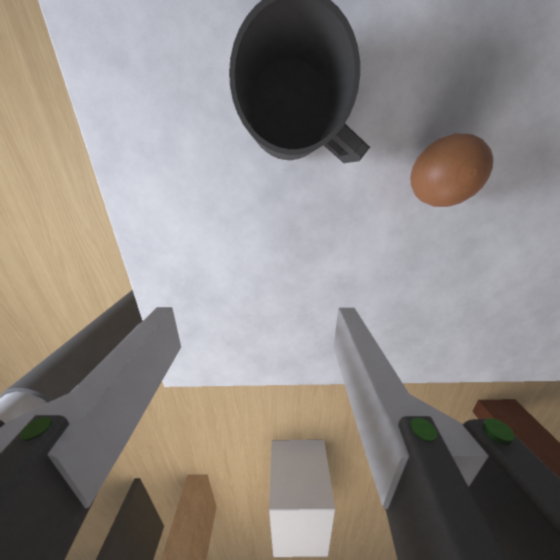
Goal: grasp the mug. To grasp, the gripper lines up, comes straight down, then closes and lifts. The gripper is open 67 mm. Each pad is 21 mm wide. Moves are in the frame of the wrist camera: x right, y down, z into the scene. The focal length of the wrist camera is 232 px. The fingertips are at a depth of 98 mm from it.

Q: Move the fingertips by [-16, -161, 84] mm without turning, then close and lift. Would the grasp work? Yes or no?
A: Yes

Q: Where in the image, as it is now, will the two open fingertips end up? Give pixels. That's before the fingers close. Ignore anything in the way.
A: [204, 101] and [289, 101]

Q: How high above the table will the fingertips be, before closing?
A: 50 mm
